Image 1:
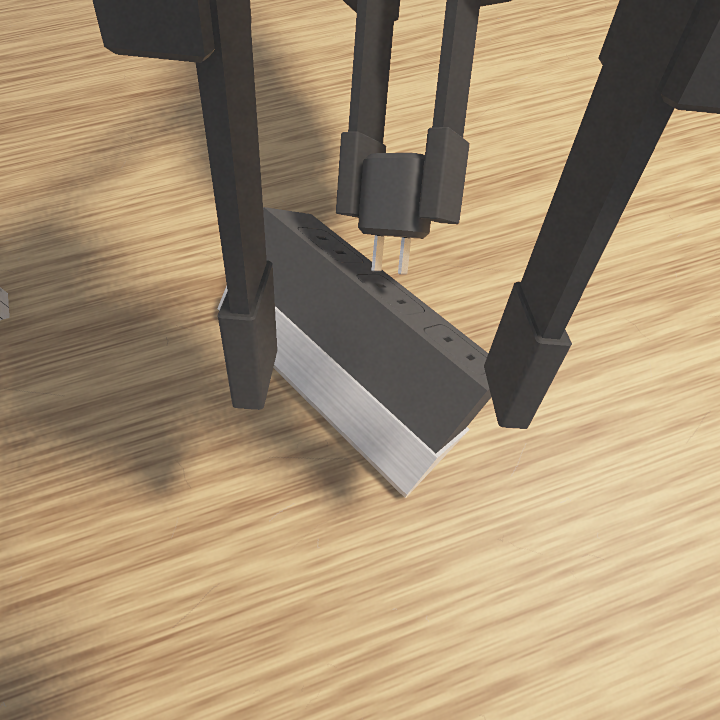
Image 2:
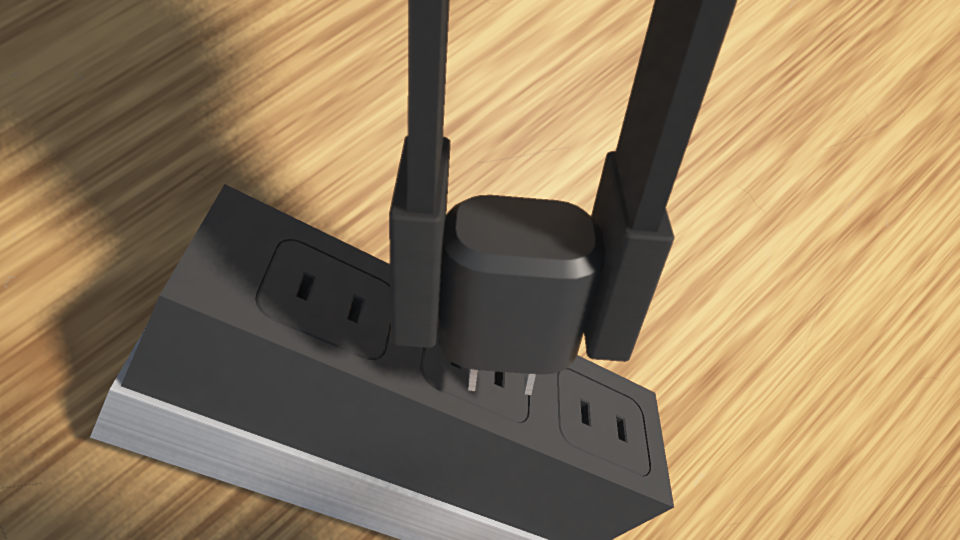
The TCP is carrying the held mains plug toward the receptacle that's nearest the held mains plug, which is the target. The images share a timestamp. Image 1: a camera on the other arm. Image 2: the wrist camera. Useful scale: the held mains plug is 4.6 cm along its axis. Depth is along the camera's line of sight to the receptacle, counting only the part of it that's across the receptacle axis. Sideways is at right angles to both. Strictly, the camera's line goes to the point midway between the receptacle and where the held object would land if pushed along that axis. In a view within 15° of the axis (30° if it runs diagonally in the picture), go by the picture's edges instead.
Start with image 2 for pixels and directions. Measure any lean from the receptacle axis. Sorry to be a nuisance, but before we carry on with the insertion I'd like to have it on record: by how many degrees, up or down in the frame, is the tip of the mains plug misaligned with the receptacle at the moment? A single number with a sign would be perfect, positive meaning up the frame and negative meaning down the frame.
-23°
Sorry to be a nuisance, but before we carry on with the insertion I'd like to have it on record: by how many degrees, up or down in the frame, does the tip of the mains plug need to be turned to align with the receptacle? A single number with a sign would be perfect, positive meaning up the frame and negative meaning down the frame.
+23°
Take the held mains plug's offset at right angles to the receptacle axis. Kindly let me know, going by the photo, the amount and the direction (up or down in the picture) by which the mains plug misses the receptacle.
Down, 6.6 mm
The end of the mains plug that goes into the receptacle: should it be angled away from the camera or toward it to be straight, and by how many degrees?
Toward the camera, 16°
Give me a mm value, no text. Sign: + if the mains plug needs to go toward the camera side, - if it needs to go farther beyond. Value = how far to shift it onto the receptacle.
-10.8
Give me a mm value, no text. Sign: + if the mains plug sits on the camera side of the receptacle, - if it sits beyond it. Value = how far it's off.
10.8
